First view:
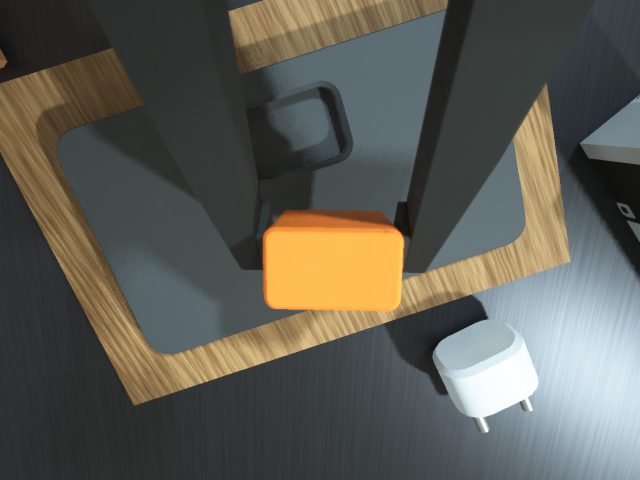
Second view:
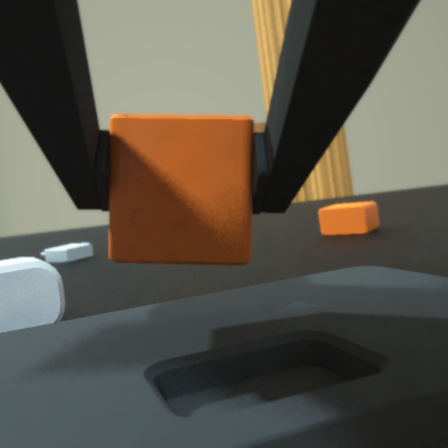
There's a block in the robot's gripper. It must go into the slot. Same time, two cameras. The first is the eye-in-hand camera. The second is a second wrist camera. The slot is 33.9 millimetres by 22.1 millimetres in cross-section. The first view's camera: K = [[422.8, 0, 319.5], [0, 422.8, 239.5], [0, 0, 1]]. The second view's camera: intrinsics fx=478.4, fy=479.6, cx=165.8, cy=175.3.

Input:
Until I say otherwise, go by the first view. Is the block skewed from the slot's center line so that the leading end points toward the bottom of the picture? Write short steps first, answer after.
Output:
Leading end at (332, 242)
30 mm back along its center line: (332, 269)
If it were straight, that would be at (350, 279)
The difference has a component of 10.2 px toward the top of the picture
At about 4.23 px/mm, that's 10.2 / 4.23 = 2.4 mm
Its back end leans asin(2.4 / 30) = 5° that way, so its leading end points toward the bottom of the picture
=> yes

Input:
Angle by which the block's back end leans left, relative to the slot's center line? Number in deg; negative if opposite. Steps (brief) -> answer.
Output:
Leading end at (332, 242)
30 mm back along its center line: (332, 269)
If it were straight, that would be at (350, 279)
The difference has a component of 18.2 px left
At about 4.46 px/mm, that's 18.2 / 4.46 = 4.1 mm
Its back end leans asin(4.1 / 30) = 8° that way, so its leading end points right
=> 8

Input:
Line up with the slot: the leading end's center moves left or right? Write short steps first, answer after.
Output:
Leading end at (332, 242), slot at (289, 135)
Gap along the axis ≈ 15.6 mm
Pushed straight in, it lands at (326, 228)
Its miss has a component of 36.2 px right
Scale that way ≈ 3.17 px/mm
Offset = 36.2 / 3.17 = 11.4 mm
=> left

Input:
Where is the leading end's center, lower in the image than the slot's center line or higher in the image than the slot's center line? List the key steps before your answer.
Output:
Leading end at (332, 242), slot at (289, 135)
Gap along the axis ≈ 15.6 mm
Pushed straight in, it lands at (326, 228)
Its miss has a component of 93.5 px toward the bottom of the picture
Scale that way ≈ 3.17 px/mm
Offset = 93.5 / 3.17 = 29.5 mm
=> lower

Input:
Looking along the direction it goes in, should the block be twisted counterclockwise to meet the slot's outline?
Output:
Yes.
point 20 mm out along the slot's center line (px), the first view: (292, 138)
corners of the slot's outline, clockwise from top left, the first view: (223, 116), (332, 81), (352, 153), (248, 187)
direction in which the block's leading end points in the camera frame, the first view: [0.03, -0.20, 0.98]
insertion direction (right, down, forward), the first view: [-0.10, -0.27, 0.96]
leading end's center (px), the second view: (179, 255)
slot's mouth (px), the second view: (260, 365)
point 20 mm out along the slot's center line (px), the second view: (245, 244)
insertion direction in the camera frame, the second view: [0.12, 0.99, -0.04]
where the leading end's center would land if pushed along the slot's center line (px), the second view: (187, 324)
